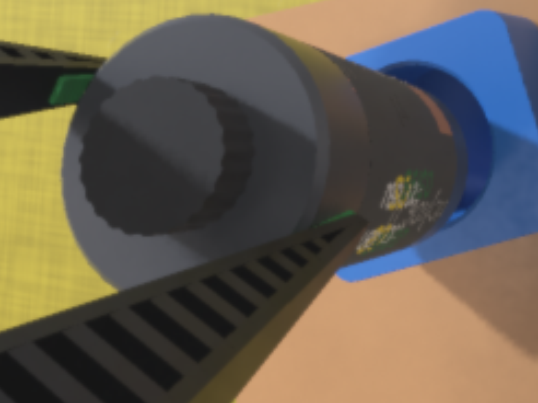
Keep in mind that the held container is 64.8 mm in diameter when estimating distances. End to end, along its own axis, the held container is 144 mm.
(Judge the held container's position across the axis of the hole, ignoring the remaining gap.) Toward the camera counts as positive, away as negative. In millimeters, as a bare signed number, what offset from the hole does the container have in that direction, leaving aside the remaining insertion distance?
-4

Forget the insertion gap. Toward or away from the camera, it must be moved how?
Toward the camera

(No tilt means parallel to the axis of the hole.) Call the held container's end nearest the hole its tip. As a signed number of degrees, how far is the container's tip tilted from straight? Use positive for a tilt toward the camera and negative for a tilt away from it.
-8°

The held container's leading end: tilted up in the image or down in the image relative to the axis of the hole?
Down

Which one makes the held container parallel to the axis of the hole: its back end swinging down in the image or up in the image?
Down
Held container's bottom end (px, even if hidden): (388, 165)
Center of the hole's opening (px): (413, 147)
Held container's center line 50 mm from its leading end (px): (337, 163)
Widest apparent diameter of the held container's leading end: 158 px
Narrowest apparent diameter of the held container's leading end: 147 px
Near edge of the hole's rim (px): (487, 125)
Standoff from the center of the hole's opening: 17 mm
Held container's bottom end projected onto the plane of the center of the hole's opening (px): (406, 160)
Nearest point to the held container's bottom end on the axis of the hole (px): (395, 152)
